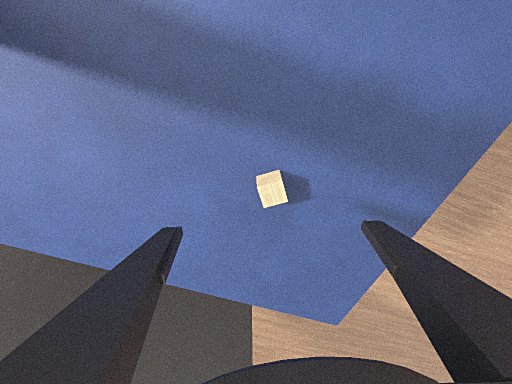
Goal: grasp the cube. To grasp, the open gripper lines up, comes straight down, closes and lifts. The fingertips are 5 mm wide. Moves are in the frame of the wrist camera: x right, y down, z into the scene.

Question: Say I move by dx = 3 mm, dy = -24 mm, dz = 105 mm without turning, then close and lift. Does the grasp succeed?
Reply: Yes

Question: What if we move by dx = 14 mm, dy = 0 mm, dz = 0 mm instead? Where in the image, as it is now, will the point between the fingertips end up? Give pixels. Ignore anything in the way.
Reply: [300, 226]

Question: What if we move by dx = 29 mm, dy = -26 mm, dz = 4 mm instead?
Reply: [326, 177]
